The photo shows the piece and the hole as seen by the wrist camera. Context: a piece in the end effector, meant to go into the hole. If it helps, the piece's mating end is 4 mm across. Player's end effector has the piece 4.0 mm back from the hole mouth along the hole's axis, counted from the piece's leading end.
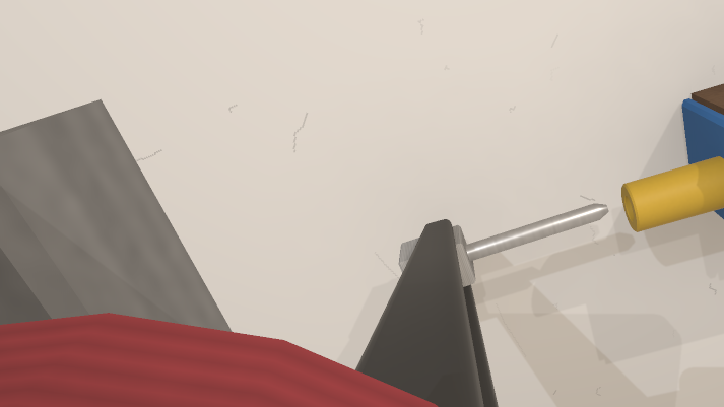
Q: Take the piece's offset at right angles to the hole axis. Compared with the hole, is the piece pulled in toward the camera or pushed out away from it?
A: Pushed out
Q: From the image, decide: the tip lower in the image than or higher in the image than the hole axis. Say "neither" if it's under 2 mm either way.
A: neither
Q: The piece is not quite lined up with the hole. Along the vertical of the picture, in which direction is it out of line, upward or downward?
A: Upward
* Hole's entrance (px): x=628, y=208
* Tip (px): x=607, y=208
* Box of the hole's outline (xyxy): [624, 195, 633, 221]
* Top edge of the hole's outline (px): x=625, y=195
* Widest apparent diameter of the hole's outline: 26 px
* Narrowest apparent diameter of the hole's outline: 5 px
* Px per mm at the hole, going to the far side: 0.9
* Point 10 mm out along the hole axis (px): x=584, y=221
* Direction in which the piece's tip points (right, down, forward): [0.95, -0.30, -0.10]
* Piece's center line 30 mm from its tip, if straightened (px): x=480, y=244
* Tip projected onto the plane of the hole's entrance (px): x=624, y=203
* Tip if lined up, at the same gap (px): x=611, y=213
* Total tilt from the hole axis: 2°
